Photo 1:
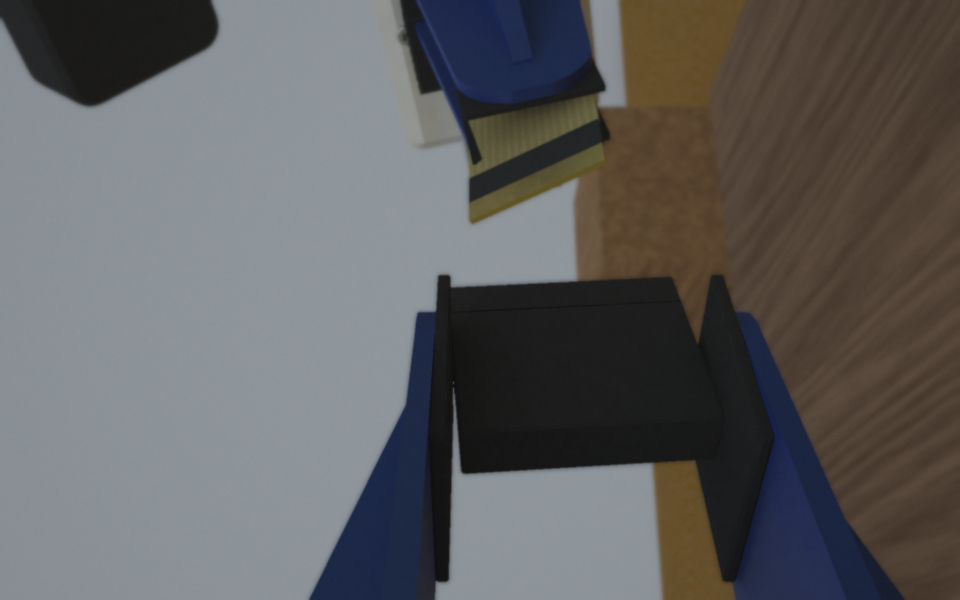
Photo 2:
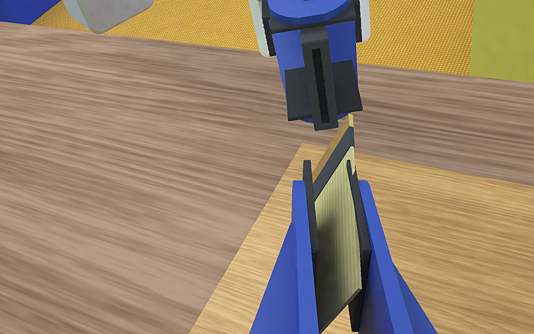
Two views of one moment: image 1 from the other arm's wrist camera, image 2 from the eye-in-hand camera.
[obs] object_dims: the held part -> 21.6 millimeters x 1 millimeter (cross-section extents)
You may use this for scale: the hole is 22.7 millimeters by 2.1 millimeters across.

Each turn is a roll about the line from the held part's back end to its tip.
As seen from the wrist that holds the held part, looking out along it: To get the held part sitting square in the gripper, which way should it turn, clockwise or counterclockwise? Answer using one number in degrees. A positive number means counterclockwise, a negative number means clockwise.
20
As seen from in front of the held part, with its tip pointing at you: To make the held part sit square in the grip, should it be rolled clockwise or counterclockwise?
Clockwise
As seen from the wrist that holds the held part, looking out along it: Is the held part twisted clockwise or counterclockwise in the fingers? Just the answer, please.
Clockwise
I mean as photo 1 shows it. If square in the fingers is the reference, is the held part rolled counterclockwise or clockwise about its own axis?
Counterclockwise
